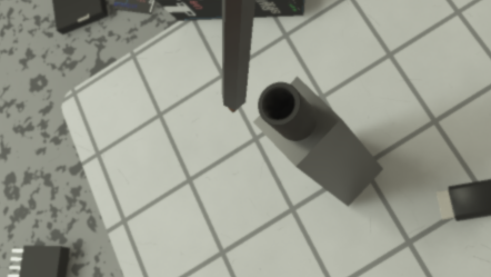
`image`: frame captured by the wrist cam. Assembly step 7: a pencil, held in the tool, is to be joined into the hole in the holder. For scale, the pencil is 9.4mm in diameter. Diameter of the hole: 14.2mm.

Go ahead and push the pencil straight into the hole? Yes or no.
No. Tilt the pencil's tail end 20.3 degrees left, pivoting on its leading end. Shift the pencil 7 mm right and 14 mm up in the image. Then push it straight in.
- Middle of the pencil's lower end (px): x=233, y=111
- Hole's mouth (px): x=278, y=103
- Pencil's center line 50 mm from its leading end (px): x=235, y=64
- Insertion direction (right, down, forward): [0.31, 0.42, 0.85]
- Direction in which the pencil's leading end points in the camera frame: [-0.03, 0.47, 0.88]
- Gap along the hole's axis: 41 mm
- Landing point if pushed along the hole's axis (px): x=264, y=136
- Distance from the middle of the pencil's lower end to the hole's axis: 15 mm
